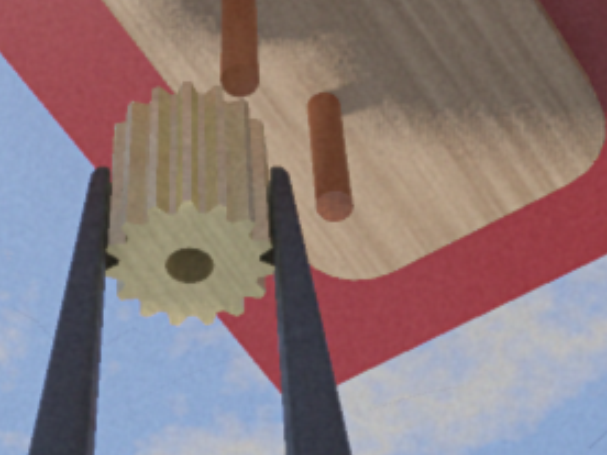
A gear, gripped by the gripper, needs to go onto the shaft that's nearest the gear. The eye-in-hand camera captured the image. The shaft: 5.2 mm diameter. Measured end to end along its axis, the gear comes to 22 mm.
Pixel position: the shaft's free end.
[239, 80]
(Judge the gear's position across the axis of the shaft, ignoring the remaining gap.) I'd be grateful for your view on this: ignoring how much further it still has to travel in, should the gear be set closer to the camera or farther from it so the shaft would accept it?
closer
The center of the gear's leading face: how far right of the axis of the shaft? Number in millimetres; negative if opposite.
-6
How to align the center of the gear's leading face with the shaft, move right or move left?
Right
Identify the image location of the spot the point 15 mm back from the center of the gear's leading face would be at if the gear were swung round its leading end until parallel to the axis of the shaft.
[186, 214]
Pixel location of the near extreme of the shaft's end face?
[240, 63]
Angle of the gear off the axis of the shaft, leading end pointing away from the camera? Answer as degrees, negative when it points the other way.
-6
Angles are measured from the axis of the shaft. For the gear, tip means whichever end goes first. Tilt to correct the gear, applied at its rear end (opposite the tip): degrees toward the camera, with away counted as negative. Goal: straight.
6°
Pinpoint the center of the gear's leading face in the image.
[189, 142]
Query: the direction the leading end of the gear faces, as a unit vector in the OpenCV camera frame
[0.00, -0.52, 0.85]
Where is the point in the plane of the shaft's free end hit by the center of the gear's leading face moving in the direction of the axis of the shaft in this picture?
[191, 98]
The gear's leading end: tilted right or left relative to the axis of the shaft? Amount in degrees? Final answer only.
1 deg left
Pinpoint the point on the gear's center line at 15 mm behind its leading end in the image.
[189, 225]
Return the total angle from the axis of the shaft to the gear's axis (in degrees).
6
